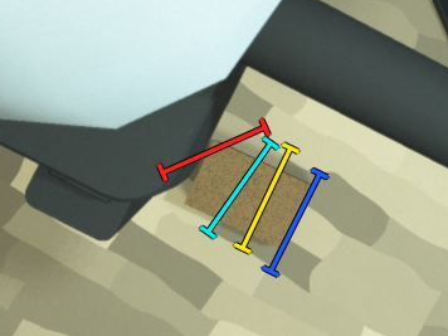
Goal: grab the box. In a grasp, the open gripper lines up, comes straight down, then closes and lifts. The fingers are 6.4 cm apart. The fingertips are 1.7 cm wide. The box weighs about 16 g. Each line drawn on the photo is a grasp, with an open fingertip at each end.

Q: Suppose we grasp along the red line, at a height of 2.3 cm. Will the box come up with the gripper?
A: No
